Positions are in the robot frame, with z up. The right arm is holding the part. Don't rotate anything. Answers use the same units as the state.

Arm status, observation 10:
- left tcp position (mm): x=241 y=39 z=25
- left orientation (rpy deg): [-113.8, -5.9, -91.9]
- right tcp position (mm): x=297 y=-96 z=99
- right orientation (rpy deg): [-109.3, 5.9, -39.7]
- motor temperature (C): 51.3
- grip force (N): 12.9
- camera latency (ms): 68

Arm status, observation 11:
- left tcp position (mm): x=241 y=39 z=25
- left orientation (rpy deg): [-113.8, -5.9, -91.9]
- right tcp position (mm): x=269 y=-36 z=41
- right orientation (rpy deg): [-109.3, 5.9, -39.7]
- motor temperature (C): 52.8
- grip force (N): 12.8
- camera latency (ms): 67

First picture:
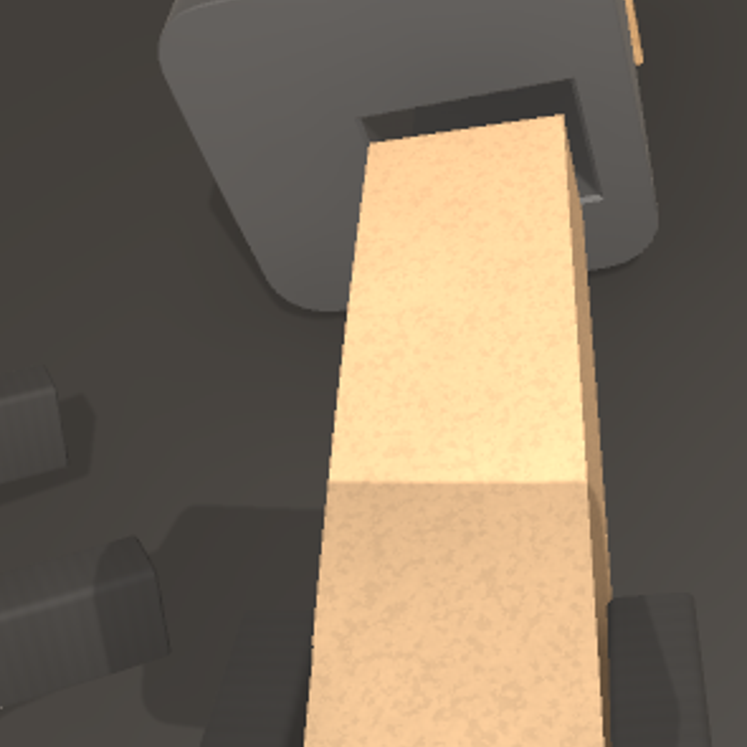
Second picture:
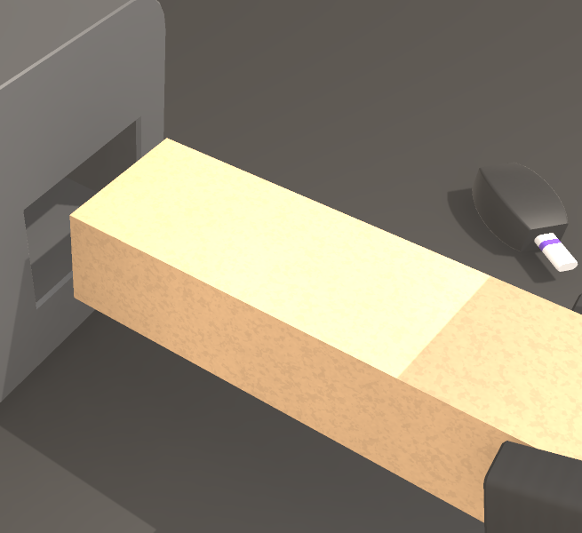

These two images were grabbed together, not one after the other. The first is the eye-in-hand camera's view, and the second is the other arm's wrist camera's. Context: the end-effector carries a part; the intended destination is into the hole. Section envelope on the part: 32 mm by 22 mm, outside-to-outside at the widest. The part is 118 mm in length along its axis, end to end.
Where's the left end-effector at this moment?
x=241 y=39 z=25
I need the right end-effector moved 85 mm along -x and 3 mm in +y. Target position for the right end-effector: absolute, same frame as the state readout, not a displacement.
x=184 y=-33 z=41
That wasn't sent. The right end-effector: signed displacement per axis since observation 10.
x=-28 y=60 z=-58
